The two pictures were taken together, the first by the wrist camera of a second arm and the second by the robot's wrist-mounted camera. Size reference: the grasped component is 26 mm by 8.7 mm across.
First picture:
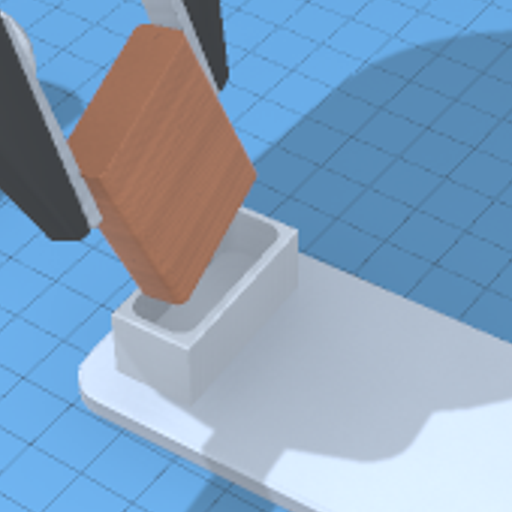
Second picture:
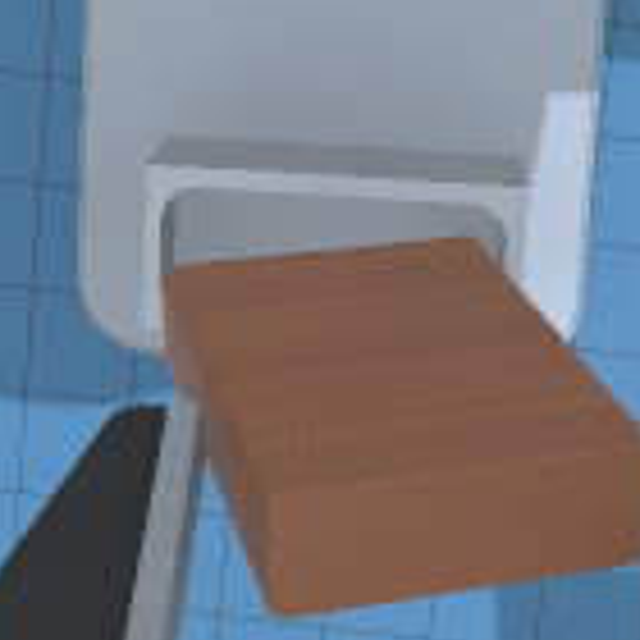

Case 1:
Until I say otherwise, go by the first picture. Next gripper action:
Swing the grasped component's rear end 18 degrees right and 11 degrees farther from the camera, pivoting on its leading end. Roll it 3 degrees clockwise, as seen from its rear end. Then push it straight in.
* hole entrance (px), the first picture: (206, 269)
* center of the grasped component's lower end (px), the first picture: (200, 232)
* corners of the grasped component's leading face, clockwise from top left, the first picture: (214, 159), (260, 170), (184, 307), (138, 294)
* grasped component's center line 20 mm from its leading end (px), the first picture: (154, 155)
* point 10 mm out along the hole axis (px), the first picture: (205, 222)
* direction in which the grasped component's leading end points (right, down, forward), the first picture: [0.31, 0.47, 0.83]
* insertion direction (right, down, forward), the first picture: [0.01, 0.66, 0.75]
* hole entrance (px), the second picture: (331, 262)
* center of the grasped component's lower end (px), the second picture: (326, 299)
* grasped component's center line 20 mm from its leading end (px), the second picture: (404, 425)
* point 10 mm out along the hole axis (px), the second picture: (324, 296)
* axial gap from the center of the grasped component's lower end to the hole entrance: 7.5 mm
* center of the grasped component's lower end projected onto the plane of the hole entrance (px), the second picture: (331, 274)
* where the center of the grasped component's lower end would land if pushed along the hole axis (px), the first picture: (201, 267)

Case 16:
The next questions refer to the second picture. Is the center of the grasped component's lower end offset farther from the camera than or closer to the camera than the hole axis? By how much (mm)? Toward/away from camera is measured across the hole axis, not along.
1.0 mm farther
